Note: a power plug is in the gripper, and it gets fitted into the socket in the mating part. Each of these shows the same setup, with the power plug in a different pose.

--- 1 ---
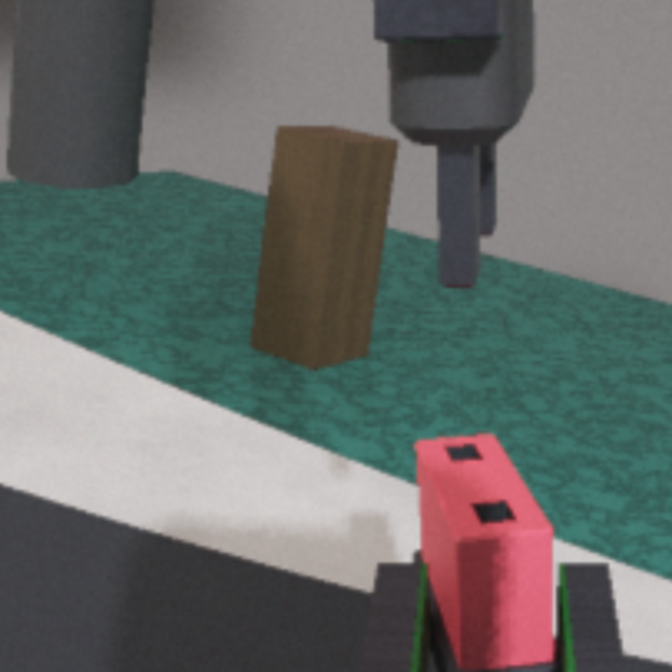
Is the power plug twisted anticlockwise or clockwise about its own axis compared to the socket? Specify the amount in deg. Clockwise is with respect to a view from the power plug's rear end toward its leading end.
16 deg clockwise

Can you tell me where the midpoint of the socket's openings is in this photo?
(477, 480)

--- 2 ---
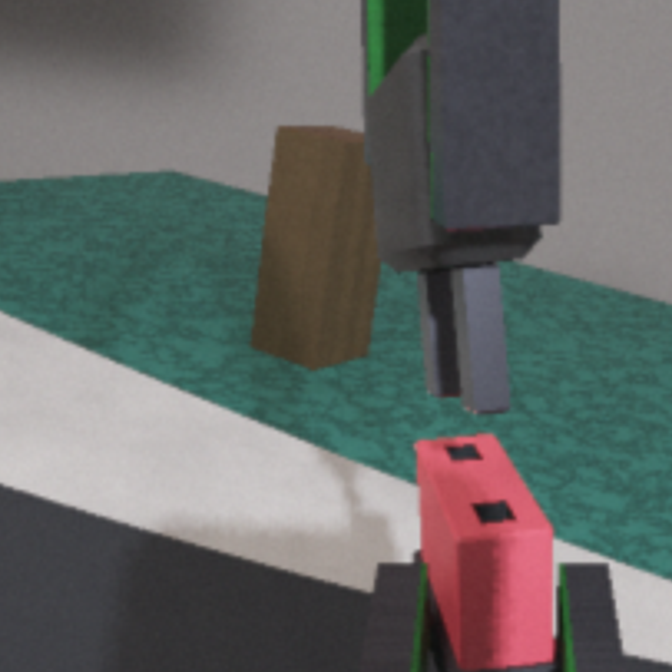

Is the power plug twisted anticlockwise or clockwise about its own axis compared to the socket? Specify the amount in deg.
4 deg anticlockwise

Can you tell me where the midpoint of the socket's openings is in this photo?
(477, 480)

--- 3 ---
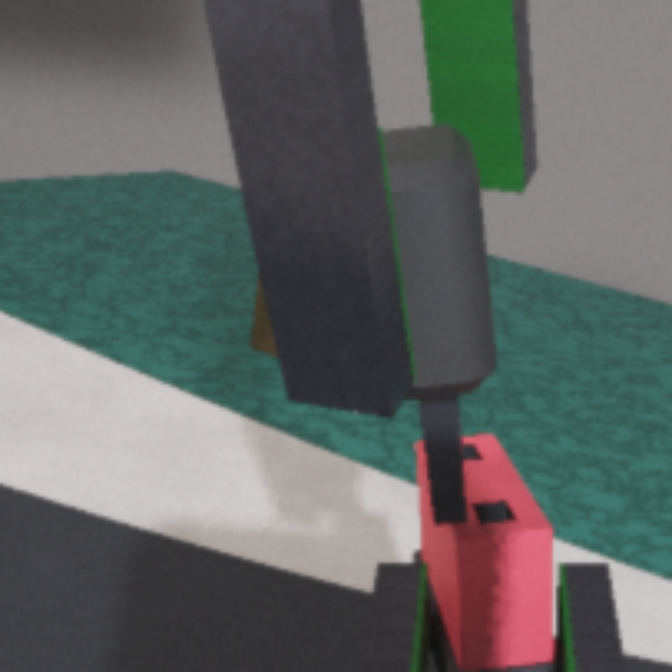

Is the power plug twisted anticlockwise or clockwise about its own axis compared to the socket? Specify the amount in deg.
8 deg clockwise

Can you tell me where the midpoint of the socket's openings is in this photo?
(477, 480)
